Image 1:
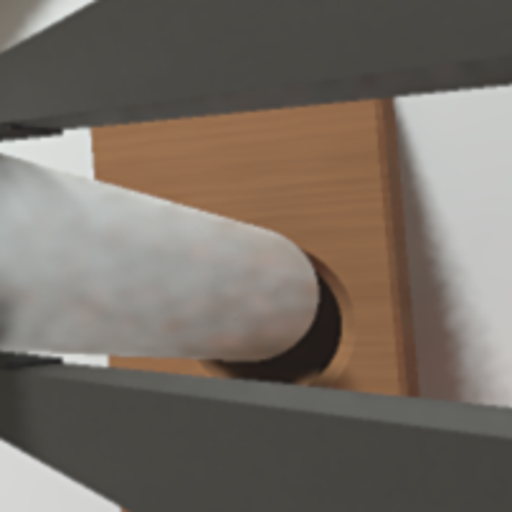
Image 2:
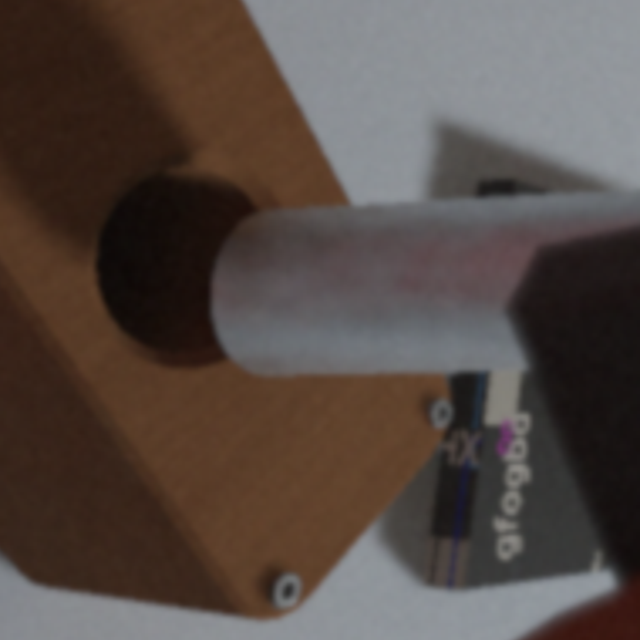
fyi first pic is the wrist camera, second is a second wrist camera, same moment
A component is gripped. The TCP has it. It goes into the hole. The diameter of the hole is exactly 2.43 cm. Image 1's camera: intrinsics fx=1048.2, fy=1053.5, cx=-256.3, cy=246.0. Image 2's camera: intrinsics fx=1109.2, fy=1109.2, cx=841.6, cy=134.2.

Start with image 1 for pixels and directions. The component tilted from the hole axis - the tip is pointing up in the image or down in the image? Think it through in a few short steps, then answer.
Tip at (245, 293)
50 mm back along its center line: (100, 270)
If it were straight, that would be at (175, 310)
The difference has a component of 37.7 px up in the image
At about 8.16 px/mm, that's 37.7 / 8.16 = 4.6 mm
Its tail end leans asin(4.6 / 50) = 5° that way, so its tip points down in the image
Answer: down
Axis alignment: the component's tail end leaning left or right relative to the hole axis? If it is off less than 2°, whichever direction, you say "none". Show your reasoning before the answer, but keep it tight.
Tip at (245, 293)
50 mm back along its center line: (100, 270)
If it were straight, that would be at (175, 310)
The difference has a component of 77.2 px left
At about 8.43 px/mm, that's 77.2 / 8.43 = 9.2 mm
Its tail end leans asin(9.2 / 50) = 11° that way, so its tip points right
Answer: left
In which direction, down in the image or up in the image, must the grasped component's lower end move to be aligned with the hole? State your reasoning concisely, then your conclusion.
Tip at (245, 293), hole at (258, 324)
Gap along the axis ≈ 10.2 mm
Pushed straight in, it lands at (256, 291)
Its miss has a component of 32.6 px up in the image
Scale that way ≈ 5.99 px/mm
Offset = 32.6 / 5.99 = 5.4 mm
Answer: down
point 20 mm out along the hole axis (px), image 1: (237, 332)
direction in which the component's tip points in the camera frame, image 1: [0.70, 0.09, 0.71]
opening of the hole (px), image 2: (198, 259)
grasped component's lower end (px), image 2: (273, 291)
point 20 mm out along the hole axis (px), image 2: (309, 255)
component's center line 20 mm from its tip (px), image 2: (412, 286)
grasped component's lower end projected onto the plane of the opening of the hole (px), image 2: (219, 292)
